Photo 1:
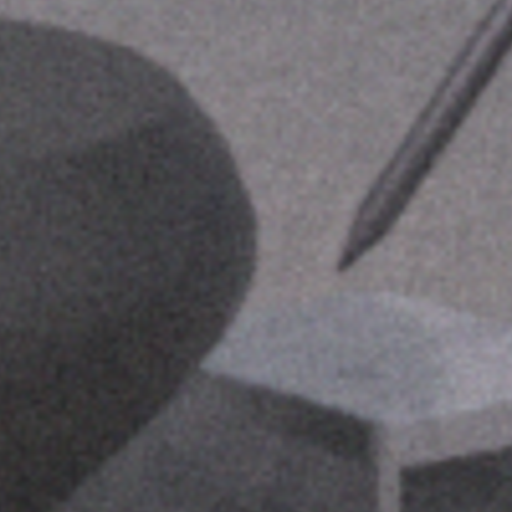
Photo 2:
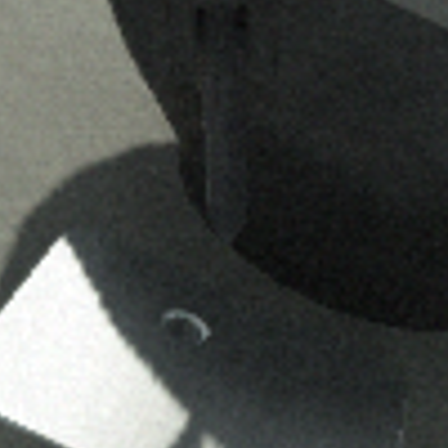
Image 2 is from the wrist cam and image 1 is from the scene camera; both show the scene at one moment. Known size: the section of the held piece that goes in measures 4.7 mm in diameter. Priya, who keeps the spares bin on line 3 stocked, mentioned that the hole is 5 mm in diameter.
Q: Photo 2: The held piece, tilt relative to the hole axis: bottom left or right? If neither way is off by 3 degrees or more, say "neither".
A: Right

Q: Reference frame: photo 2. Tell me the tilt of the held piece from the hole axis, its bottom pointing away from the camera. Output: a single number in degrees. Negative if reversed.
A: 32

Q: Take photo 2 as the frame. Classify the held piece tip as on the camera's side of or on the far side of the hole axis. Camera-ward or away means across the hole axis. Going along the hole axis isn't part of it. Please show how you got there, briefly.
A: Photo 2: bottom at (228, 244), hole at (185, 326)
Photo 1: bottom at (338, 272), hole at (356, 370)
Let g be the gap along the axis, d the offset away from photo 2's camera, and s the offset to the right in photo 2
s ≈ 0.7 mm
In photo 2 it looks 11.5 mm out along the axis: 0.82 g + 0.57 d = 11.5
In photo 1 it looks 11.5 mm out along the axis: 0.97 g - 0.16 d + 0.19 s = 11.5
Solving: g = 12.2 mm, d = 2.7 mm
Answer: Far side
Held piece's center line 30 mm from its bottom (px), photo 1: (480, 58)
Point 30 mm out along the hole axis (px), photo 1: (361, 122)
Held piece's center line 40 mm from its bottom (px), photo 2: (221, 31)
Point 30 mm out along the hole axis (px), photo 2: (273, 130)
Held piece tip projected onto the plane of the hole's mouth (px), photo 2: (194, 318)
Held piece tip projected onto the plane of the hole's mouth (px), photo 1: (336, 372)

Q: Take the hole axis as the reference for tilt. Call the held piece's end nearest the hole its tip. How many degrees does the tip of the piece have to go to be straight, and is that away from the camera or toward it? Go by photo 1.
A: 12°, away from the camera

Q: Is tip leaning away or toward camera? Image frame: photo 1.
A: toward

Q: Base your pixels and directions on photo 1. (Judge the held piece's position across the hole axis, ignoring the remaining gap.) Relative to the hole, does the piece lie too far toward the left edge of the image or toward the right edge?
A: It lies too far toward the left edge.

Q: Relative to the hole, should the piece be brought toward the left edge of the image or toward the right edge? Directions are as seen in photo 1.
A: It should be brought toward the right edge.

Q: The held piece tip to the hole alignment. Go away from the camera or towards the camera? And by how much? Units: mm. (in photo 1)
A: Away, 1.1 mm

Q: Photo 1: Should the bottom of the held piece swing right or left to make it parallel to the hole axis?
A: Right
